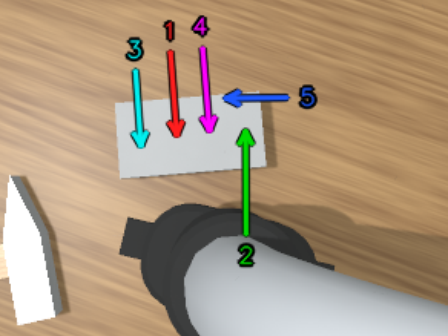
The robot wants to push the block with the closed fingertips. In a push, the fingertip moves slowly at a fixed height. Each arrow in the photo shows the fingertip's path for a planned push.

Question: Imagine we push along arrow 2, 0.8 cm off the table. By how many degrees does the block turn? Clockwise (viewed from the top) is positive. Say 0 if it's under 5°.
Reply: -29

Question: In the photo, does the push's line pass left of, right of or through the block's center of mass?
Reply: Right of it

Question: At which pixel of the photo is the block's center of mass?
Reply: (190, 136)

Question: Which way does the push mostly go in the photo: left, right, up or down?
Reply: up
